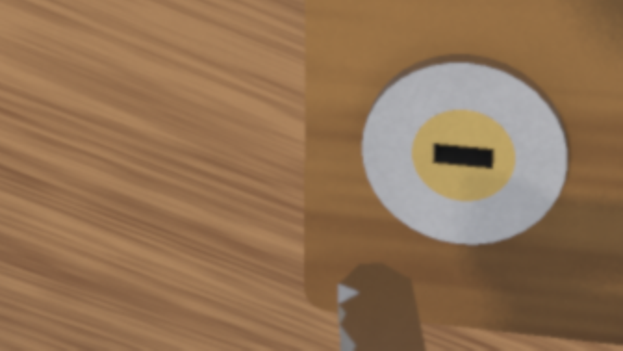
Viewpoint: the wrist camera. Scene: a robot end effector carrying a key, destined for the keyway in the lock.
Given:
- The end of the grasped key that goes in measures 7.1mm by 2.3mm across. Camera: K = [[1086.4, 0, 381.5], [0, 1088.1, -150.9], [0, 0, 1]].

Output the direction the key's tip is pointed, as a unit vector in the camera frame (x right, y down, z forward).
[-0.10, -0.19, 0.98]
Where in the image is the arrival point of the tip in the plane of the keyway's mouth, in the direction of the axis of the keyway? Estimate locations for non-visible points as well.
(409, 98)
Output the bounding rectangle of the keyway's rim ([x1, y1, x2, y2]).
[432, 142, 494, 169]
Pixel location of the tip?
(370, 274)
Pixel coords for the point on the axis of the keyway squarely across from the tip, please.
(440, 347)
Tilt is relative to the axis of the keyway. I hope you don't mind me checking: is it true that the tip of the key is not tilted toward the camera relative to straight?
Yes
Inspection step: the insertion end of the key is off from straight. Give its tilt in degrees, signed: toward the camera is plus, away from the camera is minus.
-7.0°
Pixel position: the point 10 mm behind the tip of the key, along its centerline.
(380, 341)
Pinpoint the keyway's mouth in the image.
(463, 155)
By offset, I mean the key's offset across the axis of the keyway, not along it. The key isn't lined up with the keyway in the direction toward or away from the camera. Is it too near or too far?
Too near
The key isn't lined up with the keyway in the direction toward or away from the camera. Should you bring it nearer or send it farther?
Farther
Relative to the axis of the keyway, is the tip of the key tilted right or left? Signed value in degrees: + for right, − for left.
-12.4
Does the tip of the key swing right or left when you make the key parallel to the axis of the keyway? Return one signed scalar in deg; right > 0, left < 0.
12.4
